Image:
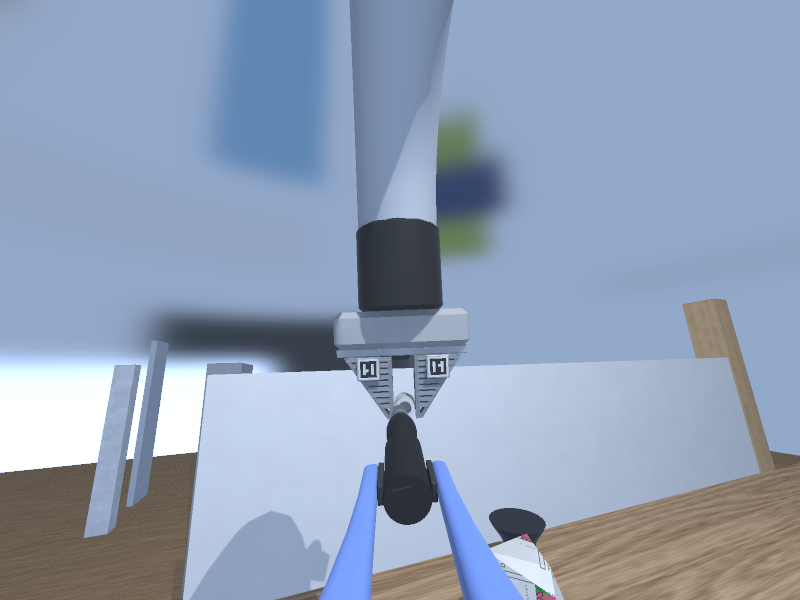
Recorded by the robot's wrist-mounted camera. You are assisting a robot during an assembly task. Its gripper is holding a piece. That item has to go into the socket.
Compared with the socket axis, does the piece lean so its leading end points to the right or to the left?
Left

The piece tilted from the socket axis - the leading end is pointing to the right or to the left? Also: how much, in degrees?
1.6° left

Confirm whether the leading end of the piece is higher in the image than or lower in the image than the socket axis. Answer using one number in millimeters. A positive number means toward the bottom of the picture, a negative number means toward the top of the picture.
0.4

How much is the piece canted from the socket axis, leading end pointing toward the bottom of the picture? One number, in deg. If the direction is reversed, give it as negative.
-10.7

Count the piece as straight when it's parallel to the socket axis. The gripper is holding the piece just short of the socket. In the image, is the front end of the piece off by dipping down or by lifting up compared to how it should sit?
up

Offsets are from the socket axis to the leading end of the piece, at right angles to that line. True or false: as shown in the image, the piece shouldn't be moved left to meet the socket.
True

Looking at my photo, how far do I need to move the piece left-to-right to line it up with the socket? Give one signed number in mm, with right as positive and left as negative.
+3.9 mm

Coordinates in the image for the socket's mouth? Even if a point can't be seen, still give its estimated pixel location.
[404, 408]

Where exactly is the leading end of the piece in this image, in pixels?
[399, 410]

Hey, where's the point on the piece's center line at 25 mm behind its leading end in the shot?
[400, 425]

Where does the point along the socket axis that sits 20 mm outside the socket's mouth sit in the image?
[405, 412]

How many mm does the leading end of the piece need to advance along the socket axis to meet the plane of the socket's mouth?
Can't tell exactly from nearly end-on: probably 2 to 26 mm. A look from the side would help.

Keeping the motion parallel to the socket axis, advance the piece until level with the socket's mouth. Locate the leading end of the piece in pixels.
[399, 408]

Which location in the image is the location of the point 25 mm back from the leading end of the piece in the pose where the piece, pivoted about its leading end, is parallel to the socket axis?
[399, 417]
